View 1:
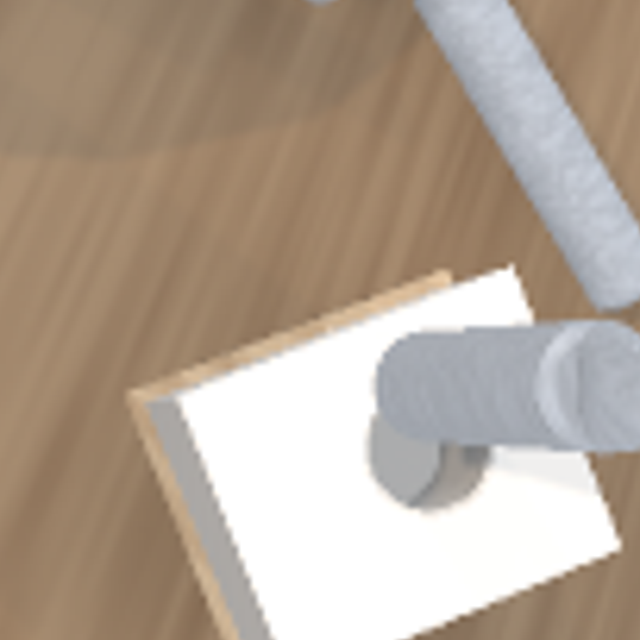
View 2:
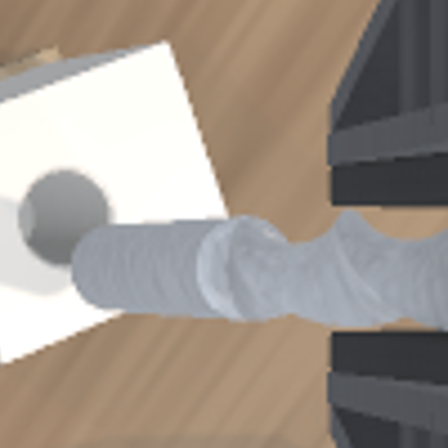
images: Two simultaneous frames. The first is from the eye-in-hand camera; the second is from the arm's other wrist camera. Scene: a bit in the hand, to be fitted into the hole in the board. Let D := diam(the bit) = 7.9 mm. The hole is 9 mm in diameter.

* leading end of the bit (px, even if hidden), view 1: [424, 386]
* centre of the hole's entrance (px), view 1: [430, 450]
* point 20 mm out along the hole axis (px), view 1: [482, 450]
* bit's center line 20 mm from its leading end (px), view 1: [512, 386]
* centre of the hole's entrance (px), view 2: [67, 218]
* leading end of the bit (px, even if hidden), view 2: [110, 268]
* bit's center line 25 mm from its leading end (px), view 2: [197, 268]
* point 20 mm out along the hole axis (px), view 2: [154, 217]
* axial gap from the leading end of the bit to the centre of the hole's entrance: 7 mm
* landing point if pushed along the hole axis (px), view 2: [83, 266]
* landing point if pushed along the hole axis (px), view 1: [409, 387]
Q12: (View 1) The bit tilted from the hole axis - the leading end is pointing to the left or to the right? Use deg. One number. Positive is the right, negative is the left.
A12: -7
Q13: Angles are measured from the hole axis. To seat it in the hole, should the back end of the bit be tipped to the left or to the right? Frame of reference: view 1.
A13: left
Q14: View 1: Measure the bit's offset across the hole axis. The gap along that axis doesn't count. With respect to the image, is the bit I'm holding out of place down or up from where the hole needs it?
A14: up
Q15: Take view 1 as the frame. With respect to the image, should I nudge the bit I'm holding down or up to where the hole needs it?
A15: down
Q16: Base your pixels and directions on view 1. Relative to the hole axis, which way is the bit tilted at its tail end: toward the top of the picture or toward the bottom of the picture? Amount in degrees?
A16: 1° down
